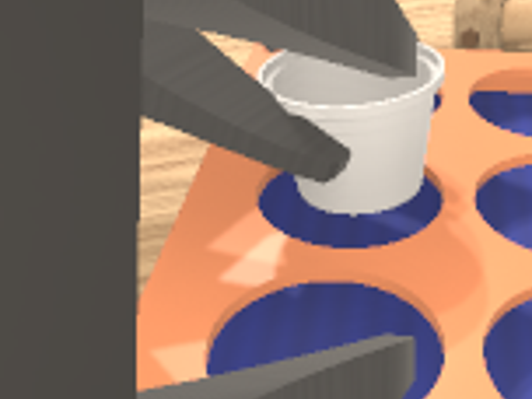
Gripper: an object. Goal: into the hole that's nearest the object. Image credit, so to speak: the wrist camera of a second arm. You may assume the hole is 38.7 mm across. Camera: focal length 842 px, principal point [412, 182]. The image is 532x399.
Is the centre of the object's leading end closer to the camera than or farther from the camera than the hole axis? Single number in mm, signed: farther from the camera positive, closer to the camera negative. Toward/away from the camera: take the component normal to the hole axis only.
2
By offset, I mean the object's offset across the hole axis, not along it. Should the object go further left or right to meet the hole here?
left
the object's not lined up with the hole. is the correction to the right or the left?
to the left
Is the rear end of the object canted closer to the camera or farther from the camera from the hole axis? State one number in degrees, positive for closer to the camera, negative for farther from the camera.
-3
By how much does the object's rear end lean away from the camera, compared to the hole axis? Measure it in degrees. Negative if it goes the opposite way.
3
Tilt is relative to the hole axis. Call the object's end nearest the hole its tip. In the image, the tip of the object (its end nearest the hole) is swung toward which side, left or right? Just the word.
right
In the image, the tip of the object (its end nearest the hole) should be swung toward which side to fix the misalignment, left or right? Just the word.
left
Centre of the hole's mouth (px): [351, 191]
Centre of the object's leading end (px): [360, 181]
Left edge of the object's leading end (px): [299, 185]
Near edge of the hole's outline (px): [350, 248]
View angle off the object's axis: 60°
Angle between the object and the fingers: 63°
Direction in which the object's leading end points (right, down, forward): [0.04, 0.86, 0.50]
